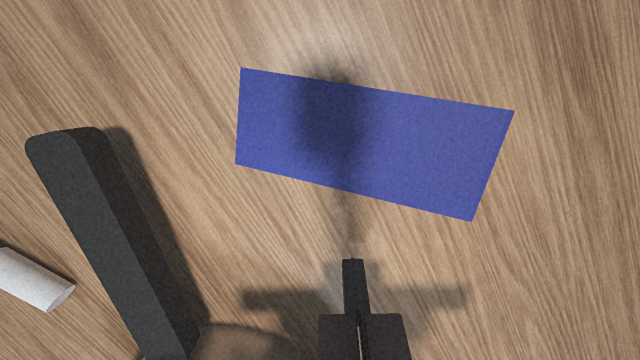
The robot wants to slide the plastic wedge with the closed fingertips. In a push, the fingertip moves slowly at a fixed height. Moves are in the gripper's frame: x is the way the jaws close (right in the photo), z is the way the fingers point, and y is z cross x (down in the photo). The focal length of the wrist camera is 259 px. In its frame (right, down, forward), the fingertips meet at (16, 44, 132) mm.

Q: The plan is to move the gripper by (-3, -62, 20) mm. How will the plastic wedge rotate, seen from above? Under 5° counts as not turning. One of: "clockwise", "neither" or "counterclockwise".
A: clockwise

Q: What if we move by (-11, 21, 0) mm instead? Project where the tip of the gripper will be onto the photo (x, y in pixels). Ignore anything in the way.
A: (331, 289)

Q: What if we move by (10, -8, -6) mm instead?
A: (375, 266)

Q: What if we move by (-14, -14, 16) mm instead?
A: (324, 224)

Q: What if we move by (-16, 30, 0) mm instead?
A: (322, 298)
